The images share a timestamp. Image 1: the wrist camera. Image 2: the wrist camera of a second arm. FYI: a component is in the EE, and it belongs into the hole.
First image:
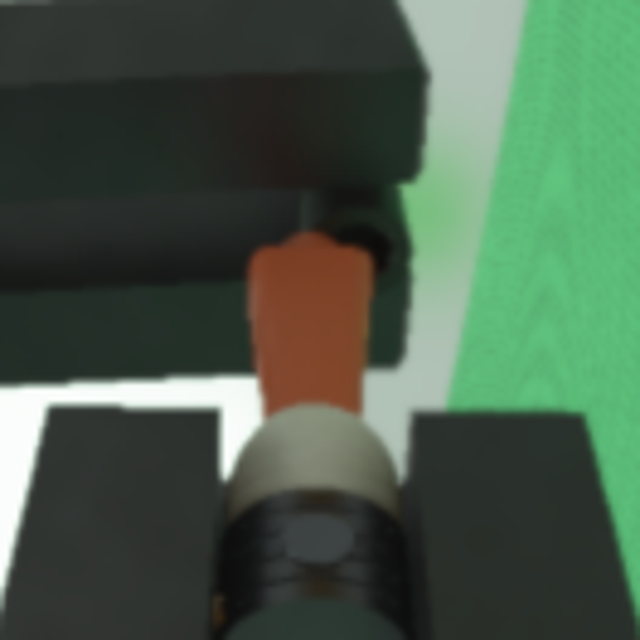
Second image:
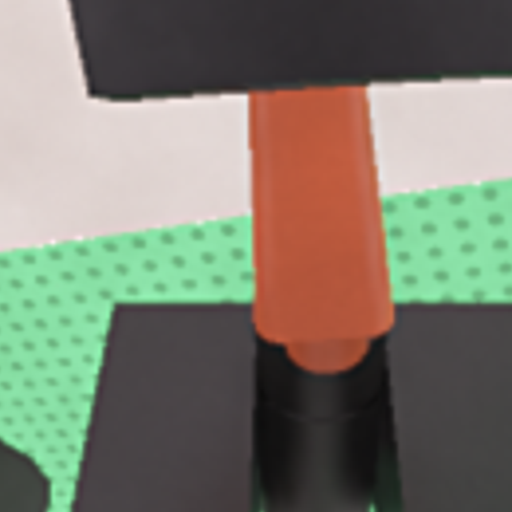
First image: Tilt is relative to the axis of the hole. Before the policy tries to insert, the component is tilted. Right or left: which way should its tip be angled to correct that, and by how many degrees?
Left, 2.2 degrees
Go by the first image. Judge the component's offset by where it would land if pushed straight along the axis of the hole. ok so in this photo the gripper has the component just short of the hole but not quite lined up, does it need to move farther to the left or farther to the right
farther to the right
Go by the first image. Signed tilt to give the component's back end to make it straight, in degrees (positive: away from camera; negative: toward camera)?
+4.7°
